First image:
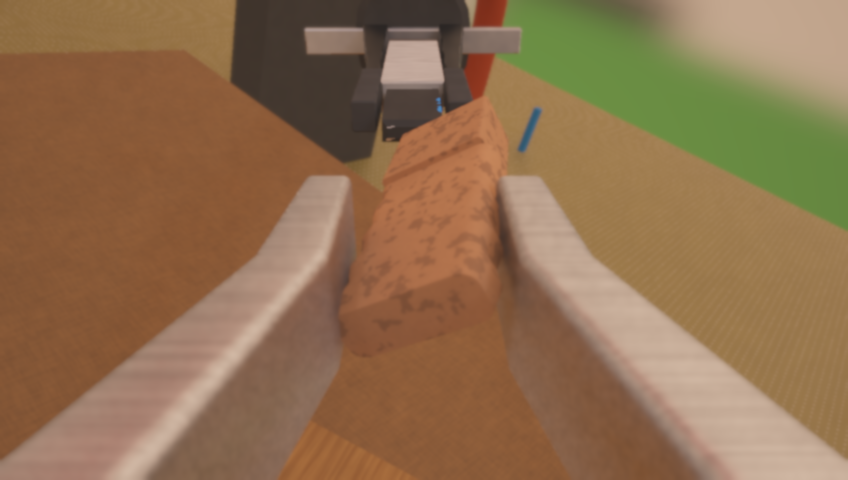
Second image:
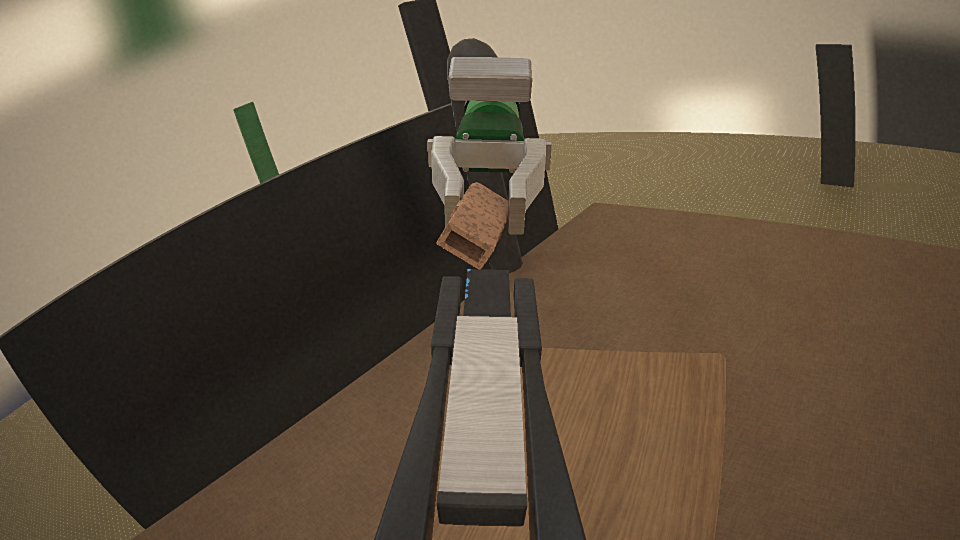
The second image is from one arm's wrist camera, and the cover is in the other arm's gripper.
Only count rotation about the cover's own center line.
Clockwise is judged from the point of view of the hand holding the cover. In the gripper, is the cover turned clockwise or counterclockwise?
Counterclockwise
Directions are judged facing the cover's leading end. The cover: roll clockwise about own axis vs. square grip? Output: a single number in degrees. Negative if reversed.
29
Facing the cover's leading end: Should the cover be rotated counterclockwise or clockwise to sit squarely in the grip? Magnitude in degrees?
Counterclockwise, 29°
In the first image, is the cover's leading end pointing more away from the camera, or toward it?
Away
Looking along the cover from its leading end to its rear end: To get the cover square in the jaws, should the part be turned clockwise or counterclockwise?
Counterclockwise
